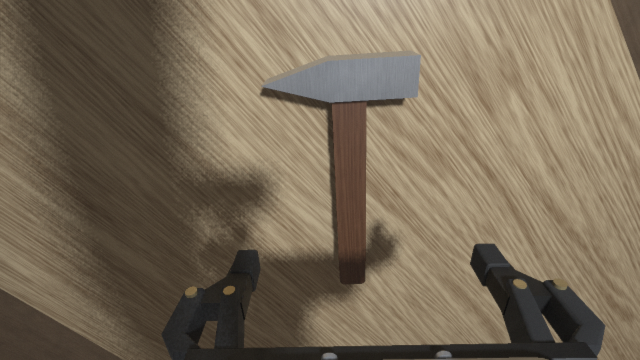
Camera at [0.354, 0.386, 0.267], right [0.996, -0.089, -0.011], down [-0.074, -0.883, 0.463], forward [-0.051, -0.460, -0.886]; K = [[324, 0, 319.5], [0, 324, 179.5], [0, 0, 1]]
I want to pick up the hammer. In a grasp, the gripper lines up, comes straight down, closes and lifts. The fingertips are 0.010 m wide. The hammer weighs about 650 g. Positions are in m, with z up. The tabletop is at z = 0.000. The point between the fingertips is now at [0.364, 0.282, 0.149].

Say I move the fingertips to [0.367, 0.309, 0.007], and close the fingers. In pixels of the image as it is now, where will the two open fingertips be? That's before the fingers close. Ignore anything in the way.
[287, 117] and [409, 112]

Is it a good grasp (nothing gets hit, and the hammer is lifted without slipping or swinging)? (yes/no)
yes
